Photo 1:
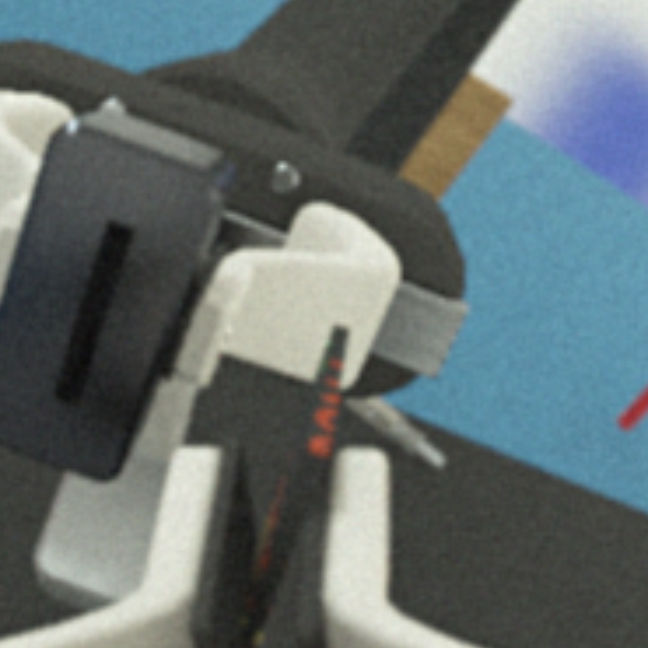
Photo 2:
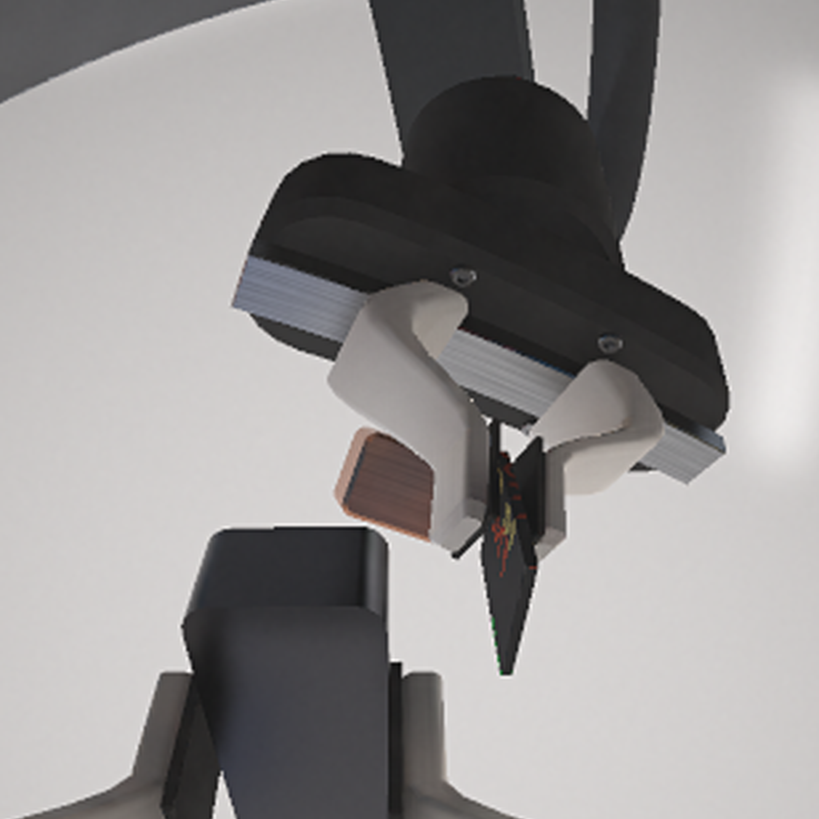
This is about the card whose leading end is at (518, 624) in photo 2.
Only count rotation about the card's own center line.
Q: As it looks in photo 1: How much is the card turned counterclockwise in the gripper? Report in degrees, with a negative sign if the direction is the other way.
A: -20
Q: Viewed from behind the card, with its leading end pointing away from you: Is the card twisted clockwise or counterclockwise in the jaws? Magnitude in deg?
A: Clockwise, 20°
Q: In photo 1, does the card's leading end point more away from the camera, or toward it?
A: Away
